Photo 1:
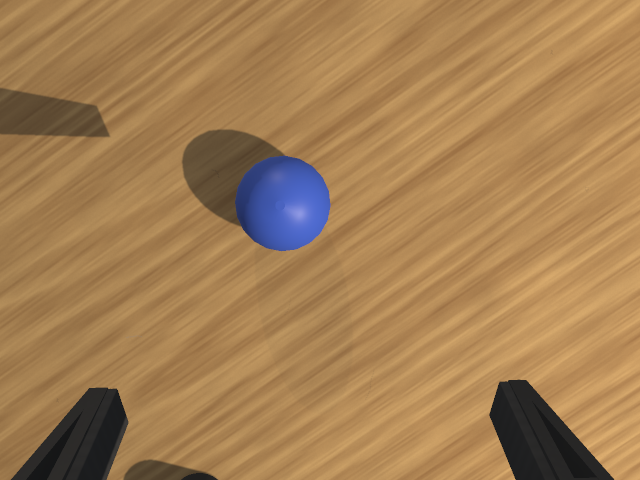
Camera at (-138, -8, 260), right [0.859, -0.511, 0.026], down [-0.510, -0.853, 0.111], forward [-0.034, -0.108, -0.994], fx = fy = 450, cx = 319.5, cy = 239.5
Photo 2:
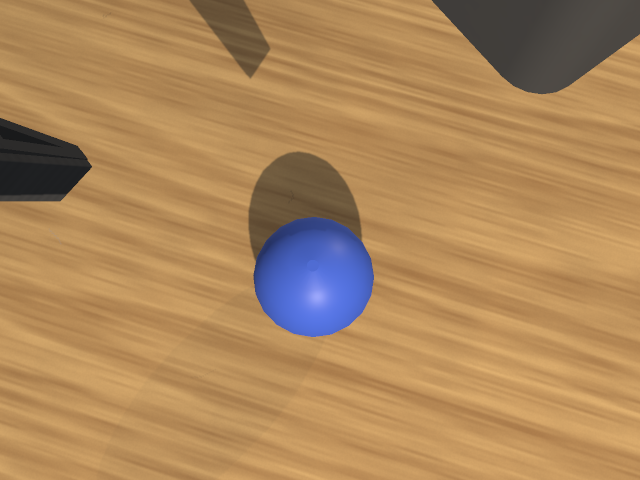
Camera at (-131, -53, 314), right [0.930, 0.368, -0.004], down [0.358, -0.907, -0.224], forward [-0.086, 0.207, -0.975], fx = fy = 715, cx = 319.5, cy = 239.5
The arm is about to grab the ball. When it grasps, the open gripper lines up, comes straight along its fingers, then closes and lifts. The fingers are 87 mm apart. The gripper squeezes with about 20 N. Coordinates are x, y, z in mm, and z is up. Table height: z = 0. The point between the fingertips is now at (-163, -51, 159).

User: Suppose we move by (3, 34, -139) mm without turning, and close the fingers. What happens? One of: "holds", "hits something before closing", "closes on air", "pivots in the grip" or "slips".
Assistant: holds

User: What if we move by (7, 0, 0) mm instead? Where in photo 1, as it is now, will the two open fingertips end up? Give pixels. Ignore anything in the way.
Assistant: (147, 390) and (517, 383)

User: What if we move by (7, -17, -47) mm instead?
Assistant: (225, 368) and (478, 363)

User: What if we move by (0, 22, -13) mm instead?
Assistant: (95, 310) and (433, 305)

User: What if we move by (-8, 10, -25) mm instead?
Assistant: (116, 350) and (417, 345)
